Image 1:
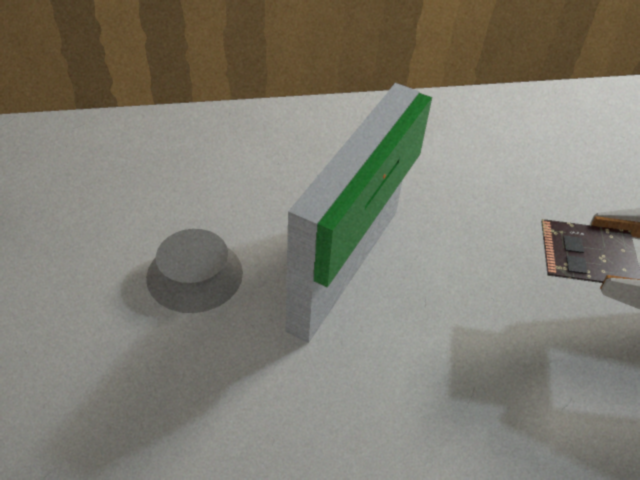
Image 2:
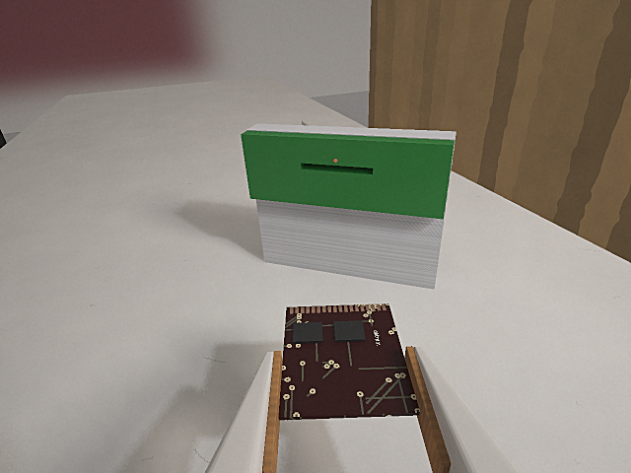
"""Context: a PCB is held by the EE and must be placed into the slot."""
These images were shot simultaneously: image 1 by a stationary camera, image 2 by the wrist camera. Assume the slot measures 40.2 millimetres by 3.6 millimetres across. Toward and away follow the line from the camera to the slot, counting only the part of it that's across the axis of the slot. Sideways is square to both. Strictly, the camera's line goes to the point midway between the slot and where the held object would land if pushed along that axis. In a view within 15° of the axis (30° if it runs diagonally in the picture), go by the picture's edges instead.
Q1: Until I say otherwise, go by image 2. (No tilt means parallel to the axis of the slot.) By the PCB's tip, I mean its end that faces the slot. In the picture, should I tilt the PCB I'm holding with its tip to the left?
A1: No
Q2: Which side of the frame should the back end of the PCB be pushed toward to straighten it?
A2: Left
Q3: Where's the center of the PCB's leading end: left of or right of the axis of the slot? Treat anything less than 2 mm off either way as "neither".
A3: right
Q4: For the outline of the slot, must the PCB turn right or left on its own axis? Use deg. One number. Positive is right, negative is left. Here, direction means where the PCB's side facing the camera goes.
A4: -1
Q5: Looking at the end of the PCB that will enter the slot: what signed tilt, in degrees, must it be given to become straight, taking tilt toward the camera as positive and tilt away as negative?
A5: 10°
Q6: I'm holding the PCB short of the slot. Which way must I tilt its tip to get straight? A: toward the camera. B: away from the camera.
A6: A
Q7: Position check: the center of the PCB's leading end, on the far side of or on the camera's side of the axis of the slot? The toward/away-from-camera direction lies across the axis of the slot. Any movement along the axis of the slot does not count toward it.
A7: far side
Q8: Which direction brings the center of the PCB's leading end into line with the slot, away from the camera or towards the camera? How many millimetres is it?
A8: towards, 8.6 mm
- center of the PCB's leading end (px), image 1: [544, 246]
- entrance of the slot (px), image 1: [382, 183]
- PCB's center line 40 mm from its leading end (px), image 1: [625, 257]
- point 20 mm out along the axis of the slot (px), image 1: [420, 198]
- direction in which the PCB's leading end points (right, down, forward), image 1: [-0.99, -0.13, 0.08]
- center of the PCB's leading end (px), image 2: [337, 306]
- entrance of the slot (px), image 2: [335, 168]
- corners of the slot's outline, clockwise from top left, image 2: [300, 162], [373, 168], [372, 174], [301, 169]
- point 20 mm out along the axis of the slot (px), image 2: [324, 182]
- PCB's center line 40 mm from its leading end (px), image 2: [347, 398]
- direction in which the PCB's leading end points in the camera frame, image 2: [-0.02, -0.49, 0.87]
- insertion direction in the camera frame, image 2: [0.32, -0.49, 0.81]
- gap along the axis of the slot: 82.1 mm
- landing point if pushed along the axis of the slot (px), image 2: [378, 210]
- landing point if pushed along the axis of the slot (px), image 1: [396, 187]
